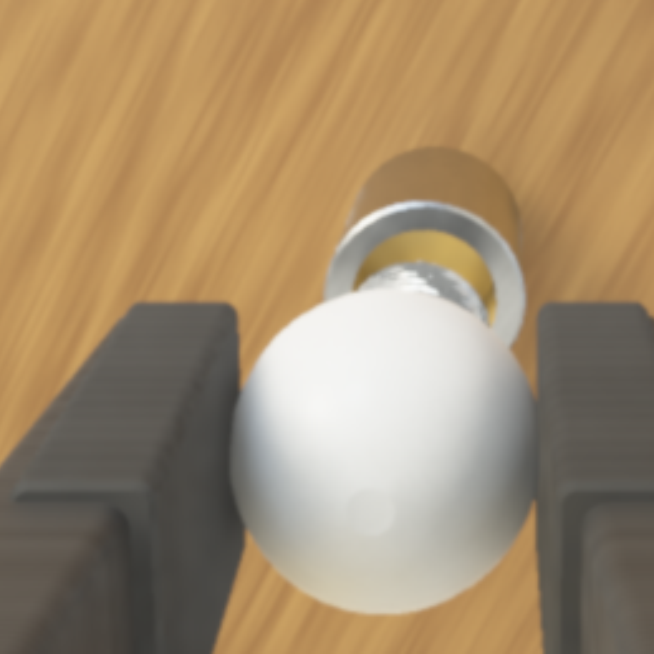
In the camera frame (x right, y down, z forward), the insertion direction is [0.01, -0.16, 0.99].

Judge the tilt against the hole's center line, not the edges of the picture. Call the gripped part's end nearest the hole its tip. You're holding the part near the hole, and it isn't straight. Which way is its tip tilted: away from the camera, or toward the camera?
away
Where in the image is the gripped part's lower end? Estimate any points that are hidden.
(417, 330)
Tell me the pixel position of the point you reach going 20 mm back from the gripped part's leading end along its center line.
(401, 390)
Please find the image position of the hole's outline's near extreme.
(435, 231)
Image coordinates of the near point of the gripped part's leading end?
(428, 265)
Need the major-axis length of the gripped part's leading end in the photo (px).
135
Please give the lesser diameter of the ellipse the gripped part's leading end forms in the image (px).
130
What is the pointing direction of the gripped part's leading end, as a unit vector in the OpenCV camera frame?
[0.03, -0.10, 0.99]
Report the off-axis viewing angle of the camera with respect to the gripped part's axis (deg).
18
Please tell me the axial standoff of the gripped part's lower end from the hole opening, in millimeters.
10.3
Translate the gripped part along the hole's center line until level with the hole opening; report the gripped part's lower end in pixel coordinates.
(422, 301)
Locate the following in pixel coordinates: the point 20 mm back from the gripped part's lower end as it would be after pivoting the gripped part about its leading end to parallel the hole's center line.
(405, 400)
